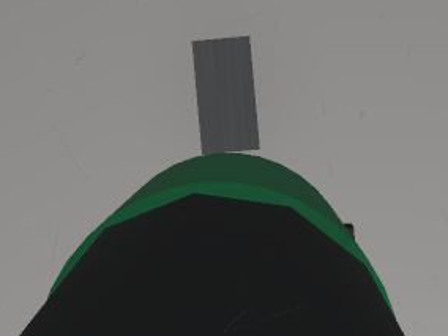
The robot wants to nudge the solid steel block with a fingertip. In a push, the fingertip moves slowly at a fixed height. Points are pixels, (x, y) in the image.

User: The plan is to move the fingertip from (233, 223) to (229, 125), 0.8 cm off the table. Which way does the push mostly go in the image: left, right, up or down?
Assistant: up

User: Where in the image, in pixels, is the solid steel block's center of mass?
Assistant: (227, 94)

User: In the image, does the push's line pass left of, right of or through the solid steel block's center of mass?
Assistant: Through it

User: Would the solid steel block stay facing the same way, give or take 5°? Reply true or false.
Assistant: true
